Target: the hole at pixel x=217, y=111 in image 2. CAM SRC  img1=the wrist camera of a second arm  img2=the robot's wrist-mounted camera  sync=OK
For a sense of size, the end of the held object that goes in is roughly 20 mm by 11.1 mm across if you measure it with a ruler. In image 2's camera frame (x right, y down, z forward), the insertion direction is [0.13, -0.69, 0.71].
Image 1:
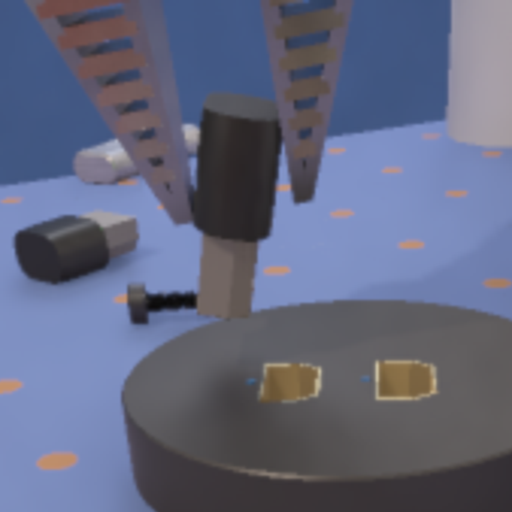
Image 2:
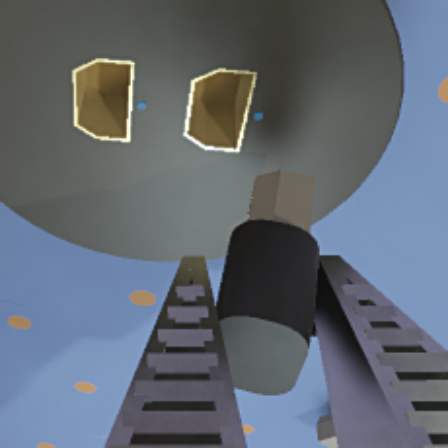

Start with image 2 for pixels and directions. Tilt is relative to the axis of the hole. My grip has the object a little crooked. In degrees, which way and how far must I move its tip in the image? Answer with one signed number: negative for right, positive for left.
10°

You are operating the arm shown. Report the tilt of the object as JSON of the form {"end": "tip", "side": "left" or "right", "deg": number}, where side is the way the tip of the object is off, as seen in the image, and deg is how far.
{"end": "tip", "side": "right", "deg": 10}

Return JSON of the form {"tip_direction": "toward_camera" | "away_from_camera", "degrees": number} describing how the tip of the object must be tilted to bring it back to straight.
{"tip_direction": "toward_camera", "degrees": 3}

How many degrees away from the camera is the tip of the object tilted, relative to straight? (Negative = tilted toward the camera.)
3°

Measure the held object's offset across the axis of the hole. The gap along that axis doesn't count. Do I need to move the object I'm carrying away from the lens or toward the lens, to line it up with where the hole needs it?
I need to move it toward the lens.

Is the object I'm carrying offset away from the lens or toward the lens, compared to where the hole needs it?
It's offset away from the lens.

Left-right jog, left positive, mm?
11.0 mm

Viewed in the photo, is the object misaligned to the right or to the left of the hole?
Right
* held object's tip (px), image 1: (226, 303)
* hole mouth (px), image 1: (290, 381)
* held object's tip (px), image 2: (277, 204)
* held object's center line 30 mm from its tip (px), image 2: (260, 321)
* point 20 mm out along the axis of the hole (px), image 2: (218, 176)
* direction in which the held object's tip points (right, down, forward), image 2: [0.31, -0.66, 0.68]
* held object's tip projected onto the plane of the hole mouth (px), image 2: (273, 164)
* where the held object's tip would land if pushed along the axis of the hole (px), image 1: (230, 360)

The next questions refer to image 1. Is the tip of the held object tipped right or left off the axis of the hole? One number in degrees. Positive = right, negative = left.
-10

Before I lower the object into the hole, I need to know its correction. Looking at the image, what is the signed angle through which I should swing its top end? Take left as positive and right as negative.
10°

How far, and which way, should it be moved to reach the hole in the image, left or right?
12.9 mm right
